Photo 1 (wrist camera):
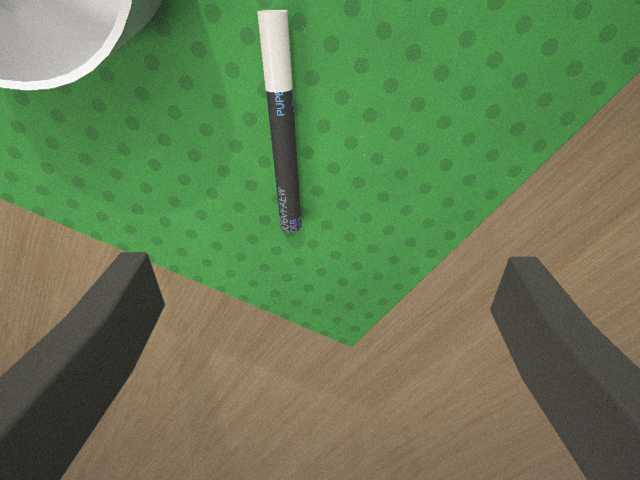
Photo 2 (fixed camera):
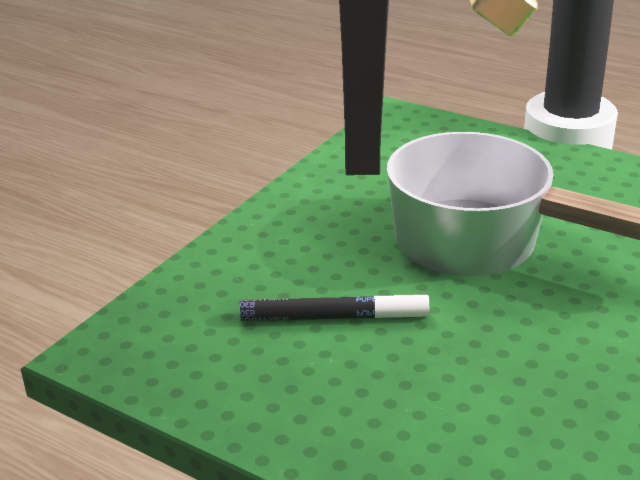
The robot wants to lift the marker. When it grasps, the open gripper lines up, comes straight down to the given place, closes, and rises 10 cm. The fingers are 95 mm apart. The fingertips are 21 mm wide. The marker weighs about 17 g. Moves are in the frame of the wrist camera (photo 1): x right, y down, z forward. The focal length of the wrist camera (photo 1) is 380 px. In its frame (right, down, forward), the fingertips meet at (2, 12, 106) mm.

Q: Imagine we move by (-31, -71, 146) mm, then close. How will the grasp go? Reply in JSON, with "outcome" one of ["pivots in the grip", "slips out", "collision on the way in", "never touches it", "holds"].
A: {"outcome": "holds"}

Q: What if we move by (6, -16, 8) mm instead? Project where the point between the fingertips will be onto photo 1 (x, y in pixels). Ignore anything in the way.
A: (347, 227)

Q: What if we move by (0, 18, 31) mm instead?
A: (325, 322)

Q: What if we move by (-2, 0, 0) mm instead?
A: (320, 283)

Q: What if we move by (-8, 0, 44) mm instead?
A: (304, 270)
